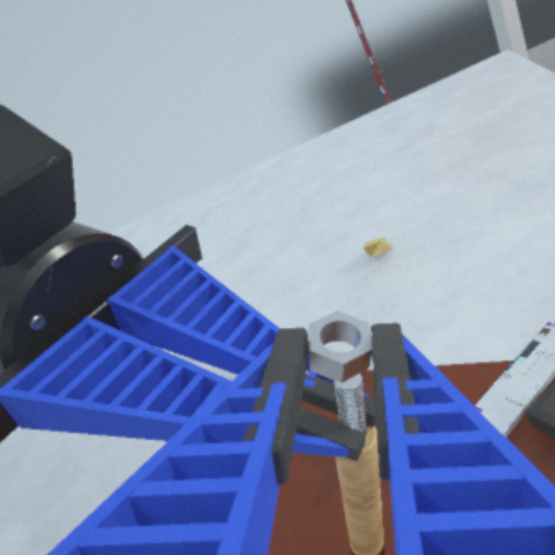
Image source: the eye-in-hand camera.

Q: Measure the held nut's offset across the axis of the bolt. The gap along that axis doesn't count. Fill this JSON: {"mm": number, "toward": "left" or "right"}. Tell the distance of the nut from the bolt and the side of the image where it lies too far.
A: {"mm": 1.6, "toward": "left"}

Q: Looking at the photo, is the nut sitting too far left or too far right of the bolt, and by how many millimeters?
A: Too far left, 1.6 mm

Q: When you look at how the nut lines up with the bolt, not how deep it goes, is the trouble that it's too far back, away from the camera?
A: No

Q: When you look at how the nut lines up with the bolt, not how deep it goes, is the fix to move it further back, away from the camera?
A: Yes

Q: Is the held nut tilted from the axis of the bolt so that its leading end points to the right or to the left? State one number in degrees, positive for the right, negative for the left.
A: -8

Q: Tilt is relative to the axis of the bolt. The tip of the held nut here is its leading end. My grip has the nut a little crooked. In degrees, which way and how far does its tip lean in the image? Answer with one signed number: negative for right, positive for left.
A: 8°

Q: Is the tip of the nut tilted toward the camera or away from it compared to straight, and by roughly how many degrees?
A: Away from the camera, 5°

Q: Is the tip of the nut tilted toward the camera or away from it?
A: away

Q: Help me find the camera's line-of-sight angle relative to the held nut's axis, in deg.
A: 39

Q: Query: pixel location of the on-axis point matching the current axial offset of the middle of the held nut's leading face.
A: (340, 310)

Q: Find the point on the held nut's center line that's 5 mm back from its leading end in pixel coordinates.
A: (340, 341)

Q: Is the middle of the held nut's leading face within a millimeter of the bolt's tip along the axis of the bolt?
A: no

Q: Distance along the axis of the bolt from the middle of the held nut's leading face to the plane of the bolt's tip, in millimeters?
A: 25.3 mm

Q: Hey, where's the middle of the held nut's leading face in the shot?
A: (338, 356)

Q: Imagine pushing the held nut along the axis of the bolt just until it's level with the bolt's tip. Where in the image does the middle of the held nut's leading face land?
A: (347, 425)

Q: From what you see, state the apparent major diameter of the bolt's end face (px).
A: 28

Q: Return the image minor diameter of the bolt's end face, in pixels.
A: 21

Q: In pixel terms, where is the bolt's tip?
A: (348, 378)
